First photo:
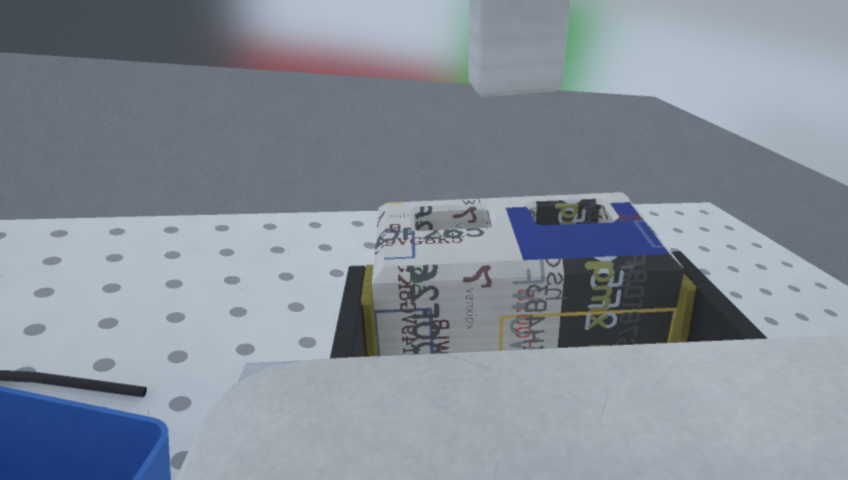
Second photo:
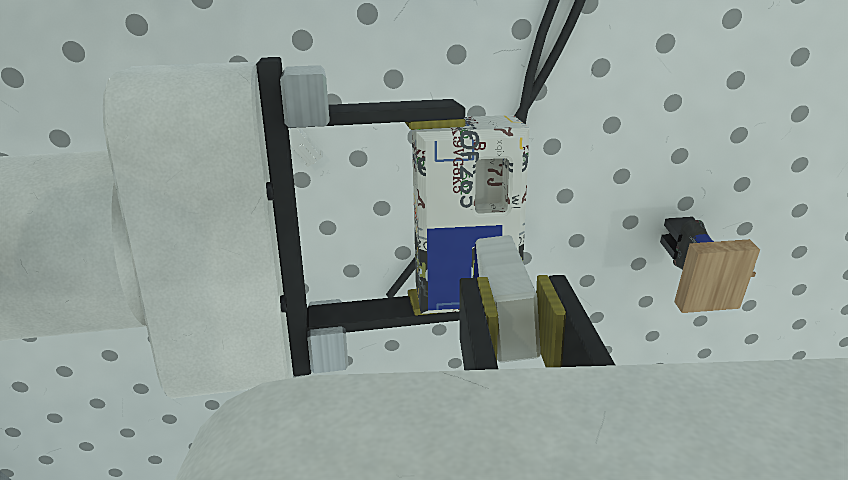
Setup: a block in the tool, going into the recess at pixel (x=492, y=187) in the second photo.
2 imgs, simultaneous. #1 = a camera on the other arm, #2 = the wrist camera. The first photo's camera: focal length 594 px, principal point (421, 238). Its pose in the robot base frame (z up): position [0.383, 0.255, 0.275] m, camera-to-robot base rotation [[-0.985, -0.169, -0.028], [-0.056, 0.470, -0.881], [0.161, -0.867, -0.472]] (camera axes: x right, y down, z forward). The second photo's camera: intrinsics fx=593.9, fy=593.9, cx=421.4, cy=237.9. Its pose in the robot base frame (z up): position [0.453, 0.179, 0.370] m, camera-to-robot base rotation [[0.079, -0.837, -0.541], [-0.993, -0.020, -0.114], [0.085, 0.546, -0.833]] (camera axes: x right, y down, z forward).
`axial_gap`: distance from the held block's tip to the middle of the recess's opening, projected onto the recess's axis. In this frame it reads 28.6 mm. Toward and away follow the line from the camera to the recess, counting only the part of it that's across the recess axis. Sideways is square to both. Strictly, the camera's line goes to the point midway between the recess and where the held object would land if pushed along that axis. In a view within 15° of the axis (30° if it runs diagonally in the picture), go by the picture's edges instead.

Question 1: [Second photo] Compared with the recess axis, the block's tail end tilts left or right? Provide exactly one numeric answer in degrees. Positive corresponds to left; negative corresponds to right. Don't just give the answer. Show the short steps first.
Tip at (495, 264)
30 mm back along its center line: (515, 324)
If it were straight, that would be at (524, 323)
The difference has a component of 8.4 px left
At about 4.83 px/mm, that's 8.4 / 4.83 = 1.7 mm
Its tail end leans asin(1.7 / 30) = 3° that way, so its tip points right
Answer: 3
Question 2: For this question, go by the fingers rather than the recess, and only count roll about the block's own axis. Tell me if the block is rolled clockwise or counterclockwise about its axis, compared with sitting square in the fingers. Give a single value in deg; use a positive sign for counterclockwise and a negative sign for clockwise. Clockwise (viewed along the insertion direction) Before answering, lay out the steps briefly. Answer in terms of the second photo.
Across its tip, its midline runs from (481, 266) to (510, 262)
Square in the fingers, that would run from (481, 264) to (510, 263)
So it's rolled about 6° counterclockwise
Answer: 6
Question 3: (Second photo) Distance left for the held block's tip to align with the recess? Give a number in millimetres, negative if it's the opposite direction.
-9.6
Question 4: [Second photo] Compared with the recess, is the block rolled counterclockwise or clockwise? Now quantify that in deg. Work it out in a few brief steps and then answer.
Across its tip, its midline runs from (481, 266) to (510, 262)
Matched to the recess, that would run from (481, 264) to (510, 263)
So it's rolled about 6° counterclockwise
Answer: counterclockwise, 6°
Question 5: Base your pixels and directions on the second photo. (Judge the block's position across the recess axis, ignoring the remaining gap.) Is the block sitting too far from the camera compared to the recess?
Yes
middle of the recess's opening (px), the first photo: (452, 216)
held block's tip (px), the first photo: (514, 87)
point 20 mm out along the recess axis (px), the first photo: (451, 127)
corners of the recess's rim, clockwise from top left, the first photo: (413, 208), (487, 205), (493, 225), (414, 229)
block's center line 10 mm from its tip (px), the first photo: (516, 32)
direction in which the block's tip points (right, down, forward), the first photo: [0.03, 0.84, 0.54]
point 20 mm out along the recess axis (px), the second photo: (507, 209)
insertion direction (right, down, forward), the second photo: [-0.09, -0.37, 0.93]
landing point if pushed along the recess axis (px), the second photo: (476, 225)
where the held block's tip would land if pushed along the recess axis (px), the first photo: (509, 223)
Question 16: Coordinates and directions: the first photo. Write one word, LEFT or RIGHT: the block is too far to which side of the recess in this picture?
RIGHT
